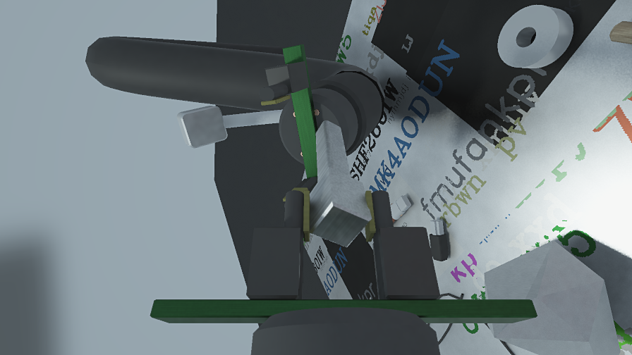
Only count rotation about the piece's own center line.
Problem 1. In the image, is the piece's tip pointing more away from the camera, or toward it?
away

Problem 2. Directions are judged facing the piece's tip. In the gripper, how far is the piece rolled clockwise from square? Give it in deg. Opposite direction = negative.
-29
